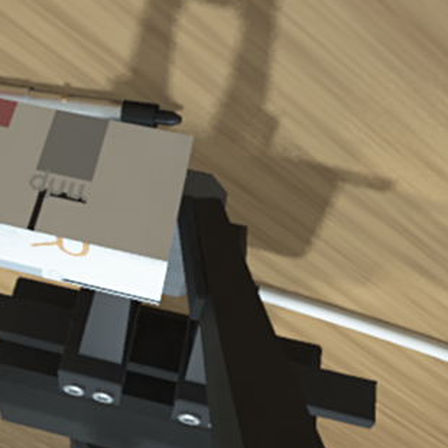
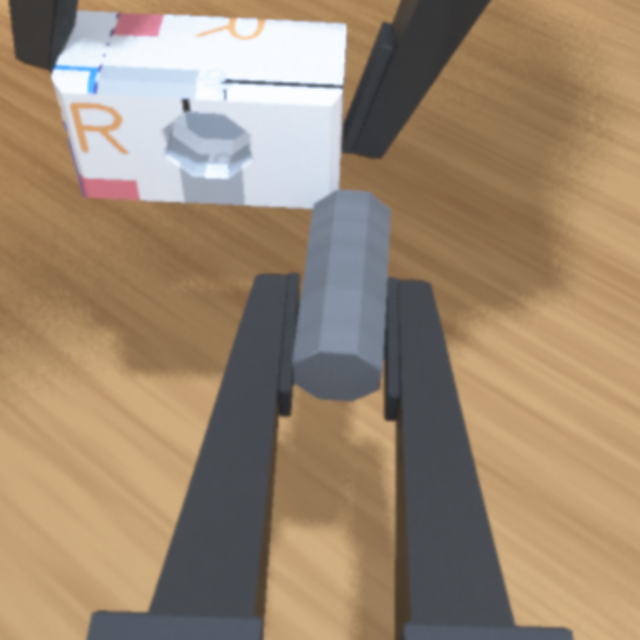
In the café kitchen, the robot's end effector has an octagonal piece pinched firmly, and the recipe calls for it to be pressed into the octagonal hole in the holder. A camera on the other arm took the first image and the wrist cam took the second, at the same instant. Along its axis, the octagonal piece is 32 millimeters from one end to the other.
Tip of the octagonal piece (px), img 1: [194, 195]
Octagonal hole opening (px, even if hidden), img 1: [63, 230]
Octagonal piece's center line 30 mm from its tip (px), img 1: [172, 266]
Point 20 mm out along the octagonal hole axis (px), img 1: [64, 276]
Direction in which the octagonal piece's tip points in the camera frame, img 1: [0.01, -0.58, -0.82]
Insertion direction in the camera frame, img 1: [-0.03, -0.56, -0.82]
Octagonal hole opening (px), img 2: [207, 146]
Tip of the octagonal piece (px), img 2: [351, 216]
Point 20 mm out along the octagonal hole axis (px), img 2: [188, 244]
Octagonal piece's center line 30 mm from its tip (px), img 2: [337, 366]
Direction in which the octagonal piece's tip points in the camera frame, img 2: [0.07, -0.73, 0.68]
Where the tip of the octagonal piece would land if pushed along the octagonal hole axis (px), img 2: [351, 214]
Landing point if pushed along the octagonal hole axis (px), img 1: [194, 194]
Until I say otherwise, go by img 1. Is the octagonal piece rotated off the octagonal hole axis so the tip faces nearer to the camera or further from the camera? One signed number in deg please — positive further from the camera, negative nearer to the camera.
1
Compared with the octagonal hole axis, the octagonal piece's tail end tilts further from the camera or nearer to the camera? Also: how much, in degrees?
Nearer, 1°
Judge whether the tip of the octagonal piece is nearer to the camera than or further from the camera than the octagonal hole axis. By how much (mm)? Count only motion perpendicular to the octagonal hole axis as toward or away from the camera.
Further, 11 mm
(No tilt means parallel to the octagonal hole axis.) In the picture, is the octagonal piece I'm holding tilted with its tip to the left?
No
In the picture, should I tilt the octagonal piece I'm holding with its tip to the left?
Yes
